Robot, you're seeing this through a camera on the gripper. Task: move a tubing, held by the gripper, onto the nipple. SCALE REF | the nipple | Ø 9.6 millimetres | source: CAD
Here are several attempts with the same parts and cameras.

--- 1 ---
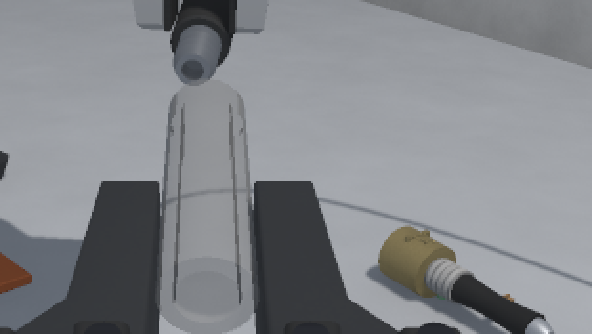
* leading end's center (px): (206, 112)
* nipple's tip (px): (192, 70)

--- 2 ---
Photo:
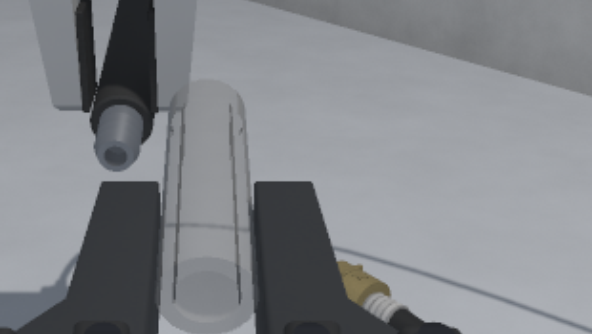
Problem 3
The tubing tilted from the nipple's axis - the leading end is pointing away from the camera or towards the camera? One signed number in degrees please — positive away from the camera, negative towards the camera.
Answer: 0
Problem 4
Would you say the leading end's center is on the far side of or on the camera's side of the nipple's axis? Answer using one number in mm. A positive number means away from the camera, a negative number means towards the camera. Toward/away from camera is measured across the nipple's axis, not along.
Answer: -13
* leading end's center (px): (206, 112)
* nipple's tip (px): (115, 156)

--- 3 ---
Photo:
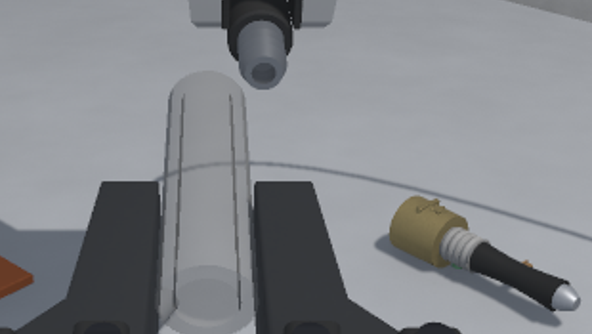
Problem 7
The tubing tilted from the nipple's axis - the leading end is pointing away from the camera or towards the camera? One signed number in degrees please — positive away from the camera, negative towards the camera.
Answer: 0
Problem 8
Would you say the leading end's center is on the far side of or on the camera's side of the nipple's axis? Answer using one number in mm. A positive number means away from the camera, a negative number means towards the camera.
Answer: 4
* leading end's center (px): (206, 103)
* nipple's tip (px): (263, 73)

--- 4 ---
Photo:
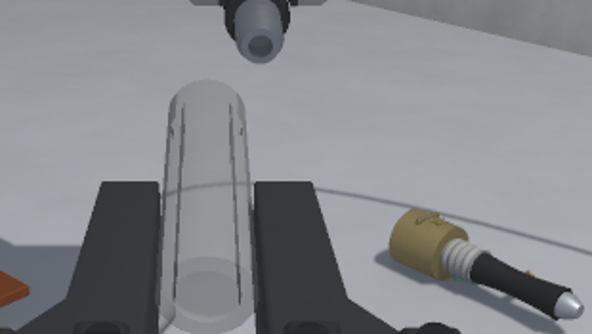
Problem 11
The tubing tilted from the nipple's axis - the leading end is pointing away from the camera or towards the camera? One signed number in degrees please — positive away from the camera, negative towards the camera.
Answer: 0
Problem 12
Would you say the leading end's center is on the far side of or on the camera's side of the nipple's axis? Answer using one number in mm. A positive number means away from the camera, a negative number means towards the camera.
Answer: 11
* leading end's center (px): (206, 113)
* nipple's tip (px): (260, 46)

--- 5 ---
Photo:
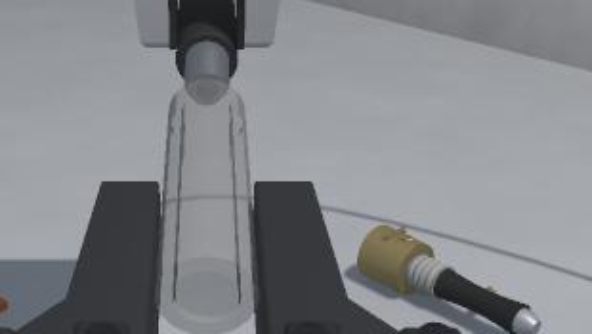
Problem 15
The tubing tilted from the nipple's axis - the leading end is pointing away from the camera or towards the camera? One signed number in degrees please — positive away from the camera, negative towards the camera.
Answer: 0
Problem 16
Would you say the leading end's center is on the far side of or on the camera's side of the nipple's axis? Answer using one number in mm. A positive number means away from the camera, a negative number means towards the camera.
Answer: 0
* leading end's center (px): (206, 112)
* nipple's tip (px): (206, 89)

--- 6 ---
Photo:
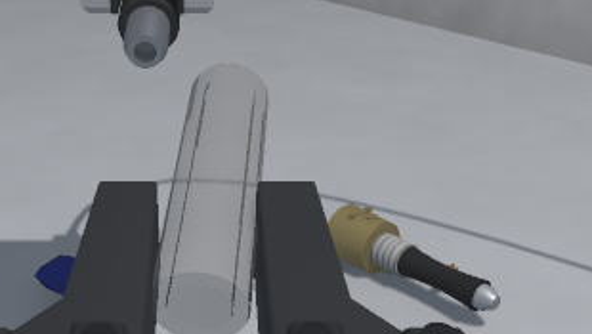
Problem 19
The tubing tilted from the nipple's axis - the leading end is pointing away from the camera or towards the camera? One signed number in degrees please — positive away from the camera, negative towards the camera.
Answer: -7
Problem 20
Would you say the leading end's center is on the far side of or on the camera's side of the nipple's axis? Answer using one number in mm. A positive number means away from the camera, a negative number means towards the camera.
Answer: 0
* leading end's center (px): (229, 96)
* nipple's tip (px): (144, 52)
